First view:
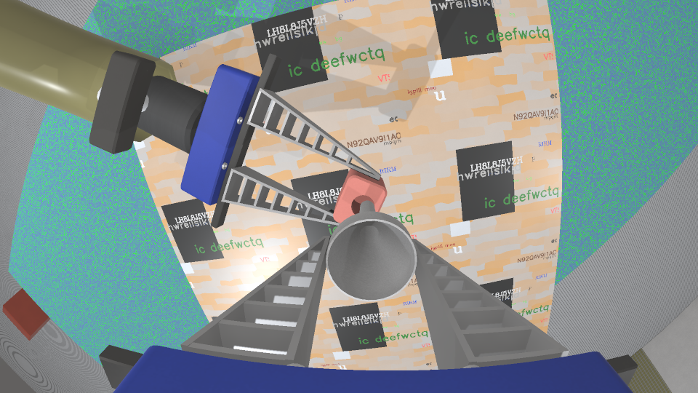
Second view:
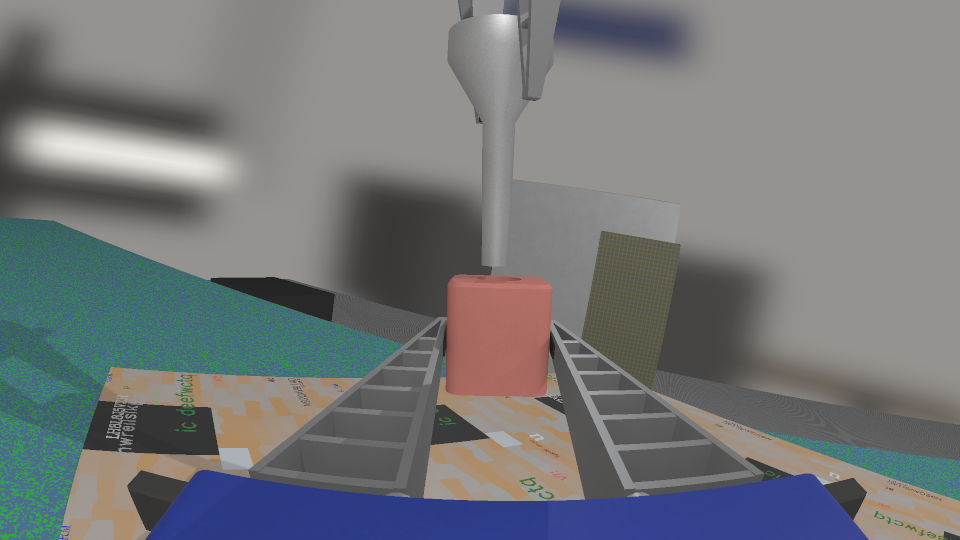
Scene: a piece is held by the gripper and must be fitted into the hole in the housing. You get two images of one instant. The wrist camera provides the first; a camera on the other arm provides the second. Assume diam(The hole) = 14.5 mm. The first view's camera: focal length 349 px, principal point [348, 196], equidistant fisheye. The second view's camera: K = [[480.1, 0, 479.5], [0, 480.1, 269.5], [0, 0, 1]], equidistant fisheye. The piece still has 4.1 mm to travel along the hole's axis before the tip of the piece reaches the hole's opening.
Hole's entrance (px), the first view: [363, 206]
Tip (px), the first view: [367, 207]
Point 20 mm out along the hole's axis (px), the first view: [363, 216]
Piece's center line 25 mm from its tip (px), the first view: [368, 220]
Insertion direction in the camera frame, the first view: [0.03, -0.24, 0.97]
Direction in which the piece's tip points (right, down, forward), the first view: [0.03, -0.24, 0.97]
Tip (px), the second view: [494, 265]
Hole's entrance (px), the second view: [499, 278]
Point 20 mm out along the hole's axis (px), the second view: [501, 217]
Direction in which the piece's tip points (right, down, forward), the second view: [-0.03, 1.00, 0.09]
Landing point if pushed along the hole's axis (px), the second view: [494, 277]
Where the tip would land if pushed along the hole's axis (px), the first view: [367, 205]
